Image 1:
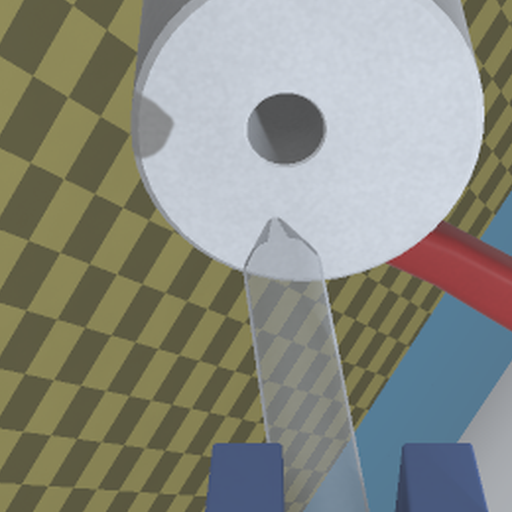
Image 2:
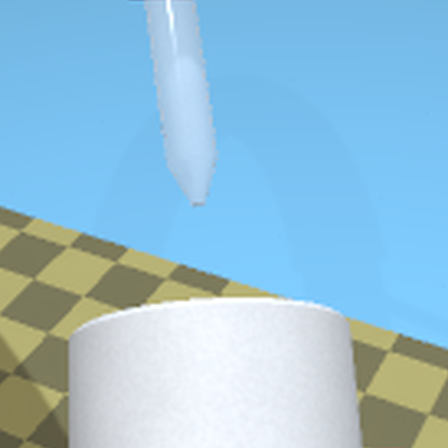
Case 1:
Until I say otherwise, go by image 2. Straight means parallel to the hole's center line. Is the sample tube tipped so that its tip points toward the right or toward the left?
Its tip points toward the right.
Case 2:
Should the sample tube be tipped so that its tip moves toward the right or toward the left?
Its tip should move toward the left.
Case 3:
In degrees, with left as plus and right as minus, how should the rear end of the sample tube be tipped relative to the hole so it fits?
-5°
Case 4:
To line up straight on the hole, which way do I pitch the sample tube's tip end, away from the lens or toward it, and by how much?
Toward the lens, 7°
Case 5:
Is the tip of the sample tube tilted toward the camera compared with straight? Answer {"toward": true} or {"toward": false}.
{"toward": false}
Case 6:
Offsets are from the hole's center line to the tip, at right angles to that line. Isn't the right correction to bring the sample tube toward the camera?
Yes
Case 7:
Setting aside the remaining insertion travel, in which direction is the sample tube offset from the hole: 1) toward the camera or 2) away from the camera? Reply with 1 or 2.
2
